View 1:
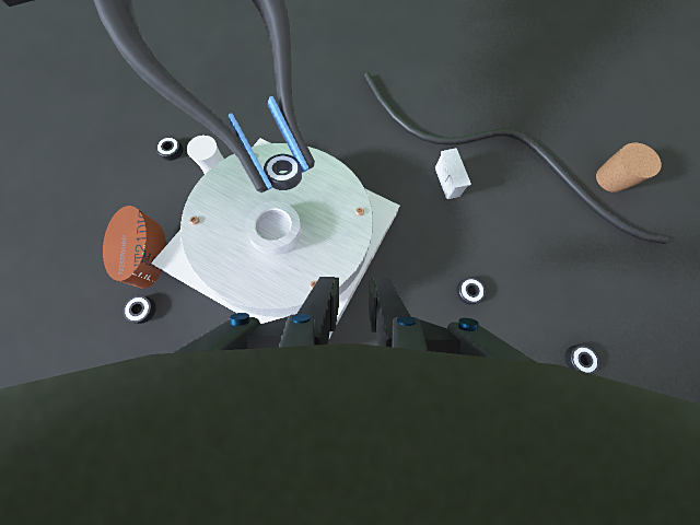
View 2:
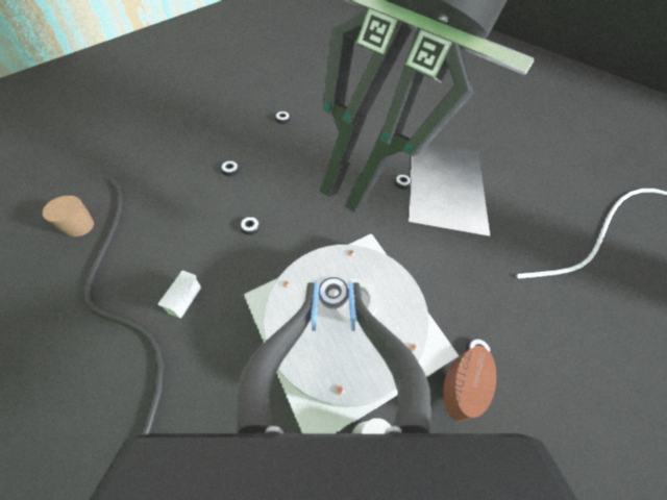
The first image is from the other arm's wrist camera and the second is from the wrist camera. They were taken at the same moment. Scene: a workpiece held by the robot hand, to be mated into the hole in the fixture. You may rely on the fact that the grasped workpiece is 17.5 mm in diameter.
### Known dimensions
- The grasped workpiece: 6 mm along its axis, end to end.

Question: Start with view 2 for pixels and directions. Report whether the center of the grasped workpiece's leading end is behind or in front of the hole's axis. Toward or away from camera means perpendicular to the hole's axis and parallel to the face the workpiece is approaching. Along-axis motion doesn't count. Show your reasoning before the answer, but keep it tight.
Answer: View 2: leading end at [333, 294], hole at [356, 298]
View 1: leading end at [283, 175], hole at [272, 224]
Let g be the gap along the axis, d the offset away from view 2's camera, and s the offset to the right in view 2
s ≈ -13.8 mm
In view 2 it looks 0.7 mm out along the axis: 0.38 g + 0.92 d + 0.08 s = 0.7
In view 1 it looks 20.6 mm out along the axis: 0.51 g - 0.85 d - 0.14 s = 20.6
Solving: g = 23.6 mm, d = -7.8 mm
=> in front
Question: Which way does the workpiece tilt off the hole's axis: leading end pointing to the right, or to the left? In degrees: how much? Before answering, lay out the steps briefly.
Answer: Leading end at [333, 294]
10 mm back along its center line: [332, 288]
If it were straight, that would be at [333, 287]
The difference has a component of 0.4 px to the left
At about 1.8 px/mm, that's 0.4 / 1.8 = 0.2 mm
Its tail end leans asin(0.2 / 10) = 1° that way, so its leading end points to the right
=> right, 1°
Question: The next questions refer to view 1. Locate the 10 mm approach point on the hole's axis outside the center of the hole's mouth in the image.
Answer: [269, 214]
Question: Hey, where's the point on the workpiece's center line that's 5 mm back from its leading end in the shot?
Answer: [282, 168]
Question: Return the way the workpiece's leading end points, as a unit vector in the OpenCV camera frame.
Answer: [-0.07, 0.41, 0.91]
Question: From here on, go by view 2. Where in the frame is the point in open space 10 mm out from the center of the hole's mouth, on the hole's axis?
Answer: [356, 292]
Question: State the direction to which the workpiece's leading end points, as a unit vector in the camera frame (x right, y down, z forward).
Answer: [0.04, 0.48, 0.88]
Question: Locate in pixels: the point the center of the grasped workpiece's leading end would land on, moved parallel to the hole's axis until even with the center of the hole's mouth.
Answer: [334, 308]
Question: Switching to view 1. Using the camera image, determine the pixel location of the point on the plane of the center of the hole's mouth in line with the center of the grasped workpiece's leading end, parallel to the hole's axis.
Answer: [289, 202]
